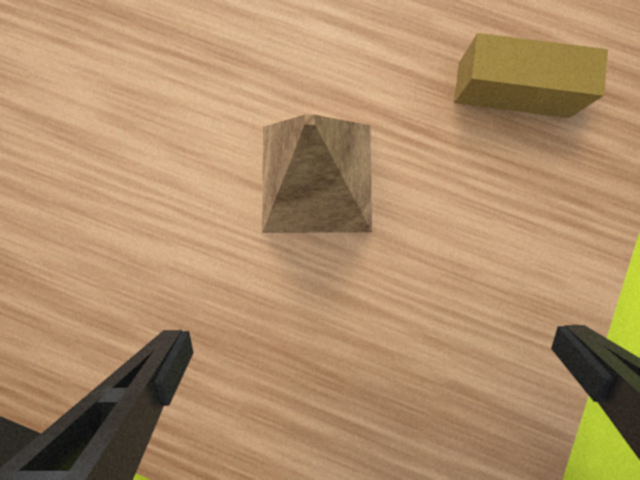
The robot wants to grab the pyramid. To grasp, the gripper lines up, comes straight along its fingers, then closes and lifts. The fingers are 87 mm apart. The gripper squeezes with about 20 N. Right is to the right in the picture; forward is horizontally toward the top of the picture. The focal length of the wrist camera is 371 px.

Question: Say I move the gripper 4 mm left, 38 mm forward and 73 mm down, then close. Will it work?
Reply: No.

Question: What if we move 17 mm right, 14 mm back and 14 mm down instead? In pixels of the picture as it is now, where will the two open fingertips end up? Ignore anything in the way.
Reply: (269, 383) and (589, 380)

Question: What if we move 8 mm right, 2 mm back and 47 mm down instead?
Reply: (260, 322) and (498, 319)

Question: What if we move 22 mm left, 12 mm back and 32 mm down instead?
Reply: (159, 359) and (425, 356)

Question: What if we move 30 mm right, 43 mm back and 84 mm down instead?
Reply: (321, 404) and (514, 402)

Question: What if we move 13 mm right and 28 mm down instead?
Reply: (265, 325) and (542, 321)

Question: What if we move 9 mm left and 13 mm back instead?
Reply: (153, 393) and (517, 390)

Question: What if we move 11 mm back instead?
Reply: (190, 385) and (555, 382)

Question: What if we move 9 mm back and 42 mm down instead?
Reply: (234, 344) and (481, 341)
